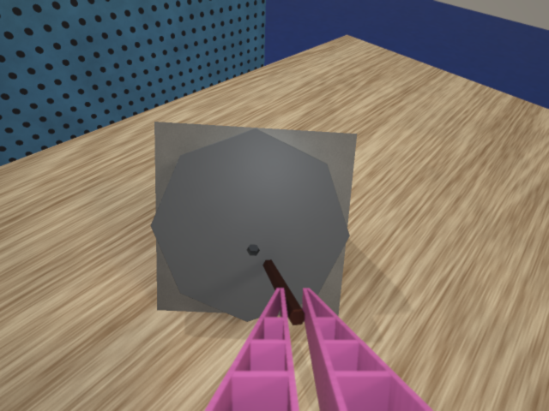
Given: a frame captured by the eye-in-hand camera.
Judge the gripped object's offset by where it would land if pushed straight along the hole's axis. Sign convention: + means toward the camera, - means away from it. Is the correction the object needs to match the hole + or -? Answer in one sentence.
The correction is +.

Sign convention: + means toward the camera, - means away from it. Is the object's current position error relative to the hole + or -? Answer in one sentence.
The error is -.

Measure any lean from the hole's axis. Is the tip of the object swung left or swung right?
It's swung left.

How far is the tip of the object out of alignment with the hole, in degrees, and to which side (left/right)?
10 degrees, left

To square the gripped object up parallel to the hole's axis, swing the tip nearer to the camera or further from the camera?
Nearer

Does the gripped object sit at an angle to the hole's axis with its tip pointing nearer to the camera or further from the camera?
Further

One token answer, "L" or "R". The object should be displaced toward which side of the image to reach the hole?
L

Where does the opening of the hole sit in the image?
(253, 250)

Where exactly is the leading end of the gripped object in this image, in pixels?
(268, 264)

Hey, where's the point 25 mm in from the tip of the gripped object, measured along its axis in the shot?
(276, 279)

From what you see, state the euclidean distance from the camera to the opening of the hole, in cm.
16.9 cm

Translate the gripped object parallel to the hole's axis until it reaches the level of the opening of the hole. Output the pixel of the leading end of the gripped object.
(268, 263)
